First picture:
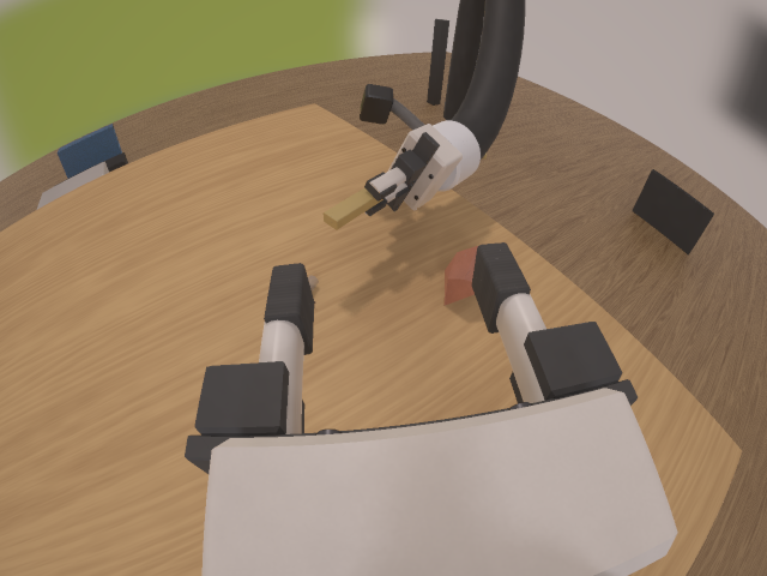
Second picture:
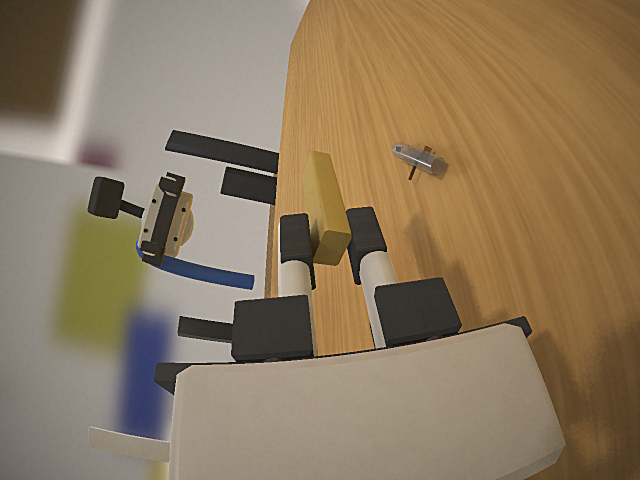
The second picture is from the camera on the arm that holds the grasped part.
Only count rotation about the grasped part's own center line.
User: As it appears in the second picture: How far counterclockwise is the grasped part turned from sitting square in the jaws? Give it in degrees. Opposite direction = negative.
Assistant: -20.2
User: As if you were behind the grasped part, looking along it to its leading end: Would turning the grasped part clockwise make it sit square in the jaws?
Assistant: no
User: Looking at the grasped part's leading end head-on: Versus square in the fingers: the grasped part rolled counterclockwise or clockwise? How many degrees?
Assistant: counterclockwise, 20.2 degrees
